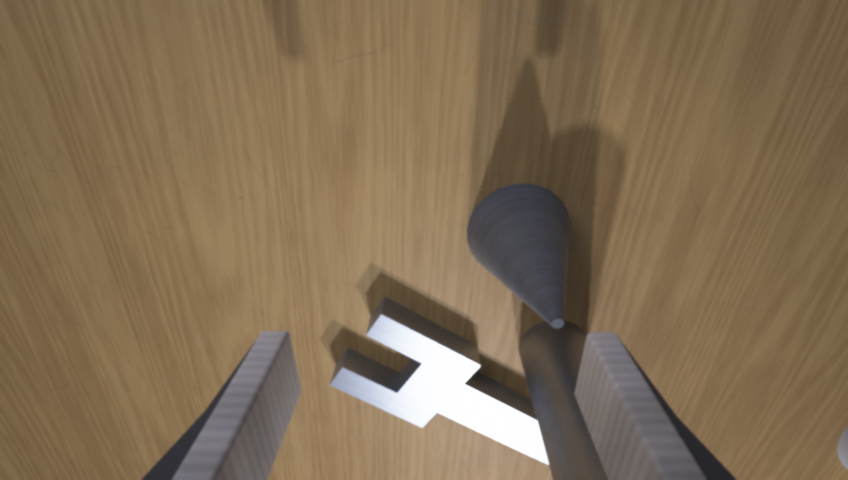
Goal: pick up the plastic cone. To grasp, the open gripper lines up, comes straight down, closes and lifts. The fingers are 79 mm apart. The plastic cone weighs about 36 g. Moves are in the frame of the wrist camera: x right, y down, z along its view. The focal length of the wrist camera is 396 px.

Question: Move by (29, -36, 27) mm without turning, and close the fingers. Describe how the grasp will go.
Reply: A finger catches its edge, and pushes it aside.
